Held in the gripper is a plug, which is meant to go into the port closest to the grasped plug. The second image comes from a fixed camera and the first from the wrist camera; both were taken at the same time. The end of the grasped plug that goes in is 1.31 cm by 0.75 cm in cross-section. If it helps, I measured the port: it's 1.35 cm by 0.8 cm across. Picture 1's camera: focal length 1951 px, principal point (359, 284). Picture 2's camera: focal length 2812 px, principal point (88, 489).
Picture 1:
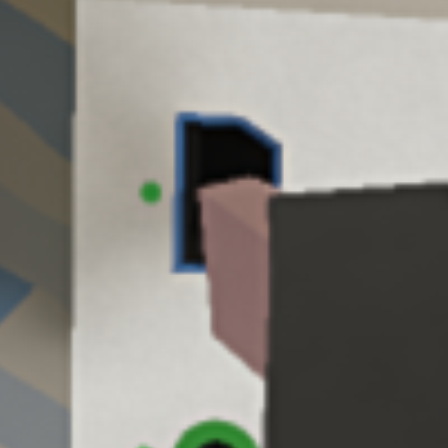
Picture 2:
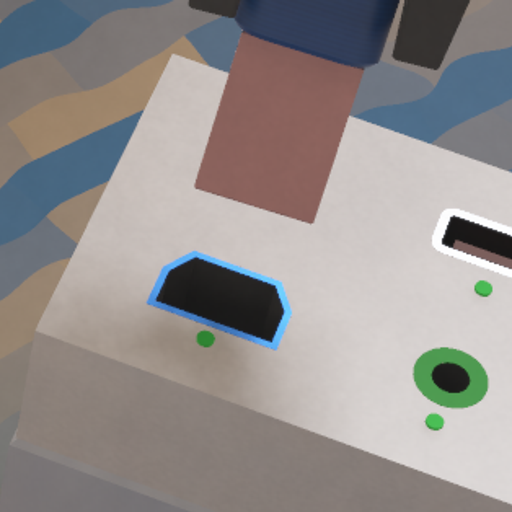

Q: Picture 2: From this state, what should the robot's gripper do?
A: Tilt the plug's tail end 3° to the left and 28° toward the viewer, pivoting on its tip. Turn it 7° clockwise, as seen from its tail end. Shift the plug 3 mm toward the viewer. Then push it straight in.
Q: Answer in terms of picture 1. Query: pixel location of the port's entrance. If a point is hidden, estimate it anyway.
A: (227, 196)
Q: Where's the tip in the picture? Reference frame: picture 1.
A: (246, 252)
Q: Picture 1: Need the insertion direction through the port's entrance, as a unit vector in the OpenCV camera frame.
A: [0.01, -0.35, 0.94]
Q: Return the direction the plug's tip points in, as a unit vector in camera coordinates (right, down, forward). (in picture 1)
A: [-0.47, -0.34, 0.82]
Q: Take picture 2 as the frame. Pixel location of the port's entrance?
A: (224, 296)
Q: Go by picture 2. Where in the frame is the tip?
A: (255, 195)
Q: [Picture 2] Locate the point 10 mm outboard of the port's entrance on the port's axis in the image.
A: (240, 236)
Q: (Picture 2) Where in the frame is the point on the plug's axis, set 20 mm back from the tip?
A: (312, 19)
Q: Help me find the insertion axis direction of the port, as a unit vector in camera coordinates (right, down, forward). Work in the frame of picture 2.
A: [-0.13, 0.59, 0.80]
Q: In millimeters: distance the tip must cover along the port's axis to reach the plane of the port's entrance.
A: 14 mm
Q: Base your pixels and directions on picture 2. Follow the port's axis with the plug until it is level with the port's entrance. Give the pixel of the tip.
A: (233, 280)
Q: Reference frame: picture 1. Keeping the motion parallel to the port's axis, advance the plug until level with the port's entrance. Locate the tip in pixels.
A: (256, 199)
